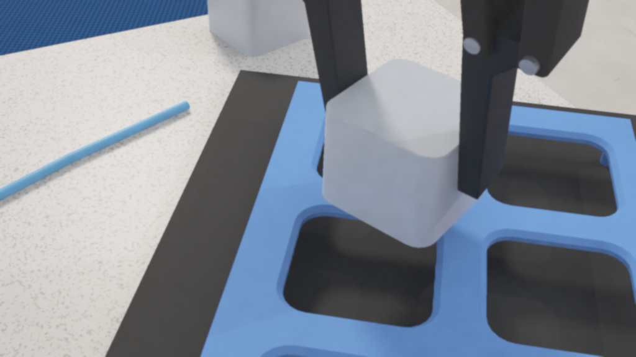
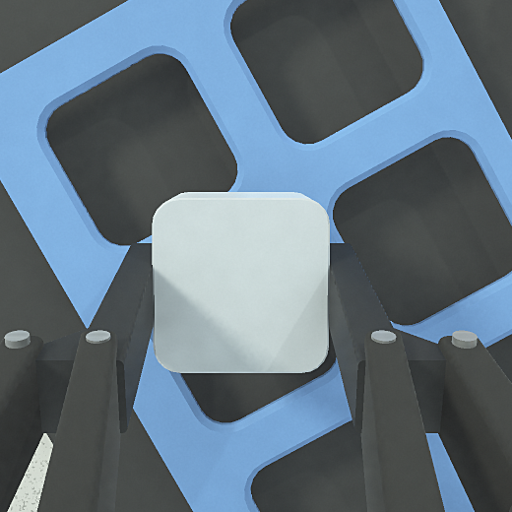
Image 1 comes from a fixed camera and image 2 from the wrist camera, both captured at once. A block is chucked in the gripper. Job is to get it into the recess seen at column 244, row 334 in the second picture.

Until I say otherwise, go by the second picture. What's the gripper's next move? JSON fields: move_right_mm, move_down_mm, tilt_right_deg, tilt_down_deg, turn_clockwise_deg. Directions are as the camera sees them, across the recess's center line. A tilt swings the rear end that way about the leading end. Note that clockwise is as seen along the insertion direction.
{"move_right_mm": 1.0, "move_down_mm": 23.0, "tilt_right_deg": 0, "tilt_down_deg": 0, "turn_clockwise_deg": -29}
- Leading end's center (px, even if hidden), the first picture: (404, 191)
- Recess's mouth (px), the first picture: (363, 261)
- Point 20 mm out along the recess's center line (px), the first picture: (367, 216)
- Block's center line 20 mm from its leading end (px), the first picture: (410, 143)
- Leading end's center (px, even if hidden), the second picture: (240, 266)
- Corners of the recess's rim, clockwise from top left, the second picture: (138, 304), (274, 229), (349, 364), (214, 437)
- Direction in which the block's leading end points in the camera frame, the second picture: [0.00, -0.09, 1.00]
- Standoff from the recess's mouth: 14.9 mm
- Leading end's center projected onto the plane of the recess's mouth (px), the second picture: (240, 260)
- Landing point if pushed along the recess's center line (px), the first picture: (399, 224)
